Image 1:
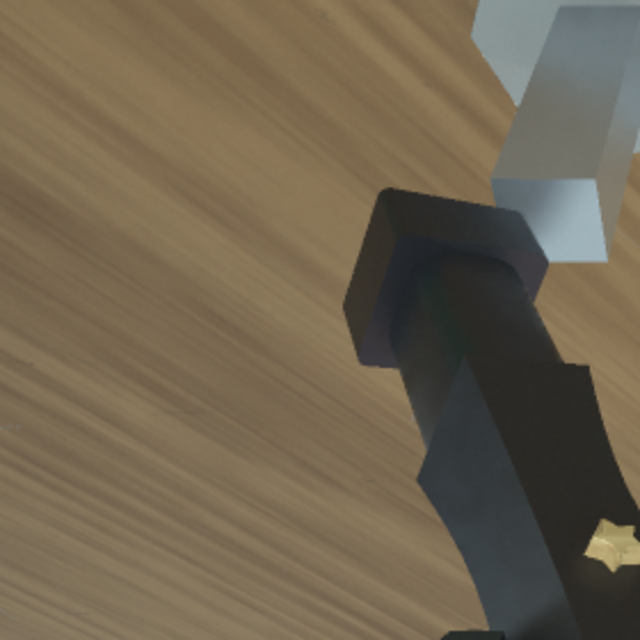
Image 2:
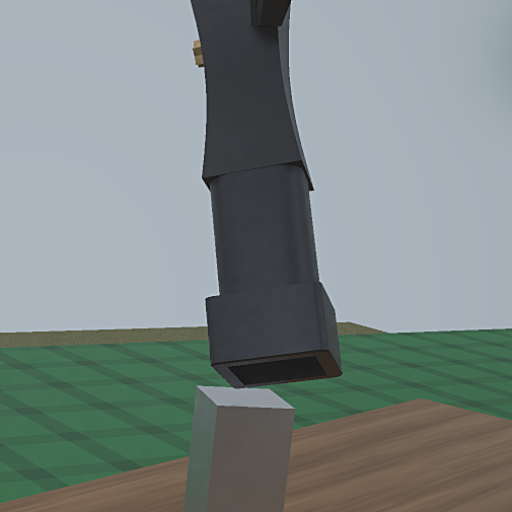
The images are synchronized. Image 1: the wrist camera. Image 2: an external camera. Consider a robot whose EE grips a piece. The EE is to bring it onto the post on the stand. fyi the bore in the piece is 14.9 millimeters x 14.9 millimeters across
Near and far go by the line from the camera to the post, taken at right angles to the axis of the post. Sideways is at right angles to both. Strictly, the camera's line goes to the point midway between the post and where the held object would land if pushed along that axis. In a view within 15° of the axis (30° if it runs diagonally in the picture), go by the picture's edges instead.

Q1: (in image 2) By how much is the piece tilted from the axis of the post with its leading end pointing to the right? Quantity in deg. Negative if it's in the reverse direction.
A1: 11.4

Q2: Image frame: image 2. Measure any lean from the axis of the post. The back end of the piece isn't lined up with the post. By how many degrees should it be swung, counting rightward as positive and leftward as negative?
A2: +11.4°

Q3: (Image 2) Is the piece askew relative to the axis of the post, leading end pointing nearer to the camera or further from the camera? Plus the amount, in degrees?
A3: nearer, 25.9°

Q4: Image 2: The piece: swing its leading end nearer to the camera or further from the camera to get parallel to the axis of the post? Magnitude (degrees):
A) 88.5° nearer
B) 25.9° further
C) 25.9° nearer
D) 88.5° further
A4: B

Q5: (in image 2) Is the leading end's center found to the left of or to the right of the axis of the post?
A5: right

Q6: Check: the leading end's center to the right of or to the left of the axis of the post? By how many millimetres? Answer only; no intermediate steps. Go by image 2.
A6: right, 5 mm

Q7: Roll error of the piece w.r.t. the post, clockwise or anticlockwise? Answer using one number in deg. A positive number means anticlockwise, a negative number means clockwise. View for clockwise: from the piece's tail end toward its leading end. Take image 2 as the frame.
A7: -28.8

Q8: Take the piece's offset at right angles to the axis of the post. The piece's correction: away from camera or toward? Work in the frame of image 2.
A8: Away from the camera.

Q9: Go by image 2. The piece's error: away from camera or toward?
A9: Toward the camera.
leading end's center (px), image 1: [434, 261]
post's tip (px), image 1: [550, 221]
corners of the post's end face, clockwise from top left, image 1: [489, 178], [595, 179], [607, 261], [508, 260]
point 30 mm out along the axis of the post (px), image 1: [504, 367]
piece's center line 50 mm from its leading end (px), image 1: [539, 507]
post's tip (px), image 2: [244, 396]
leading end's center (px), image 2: [278, 371]
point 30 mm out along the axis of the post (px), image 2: [261, 239]
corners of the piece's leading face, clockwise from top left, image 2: [208, 365], [328, 350], [343, 376], [233, 389]
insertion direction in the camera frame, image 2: [-0.07, 0.98, 0.17]
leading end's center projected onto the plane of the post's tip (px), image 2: [272, 418]
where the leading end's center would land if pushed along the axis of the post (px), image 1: [450, 224]

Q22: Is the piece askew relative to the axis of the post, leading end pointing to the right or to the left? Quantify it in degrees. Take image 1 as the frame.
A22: left, 23.9°

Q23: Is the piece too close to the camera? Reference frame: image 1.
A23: No.
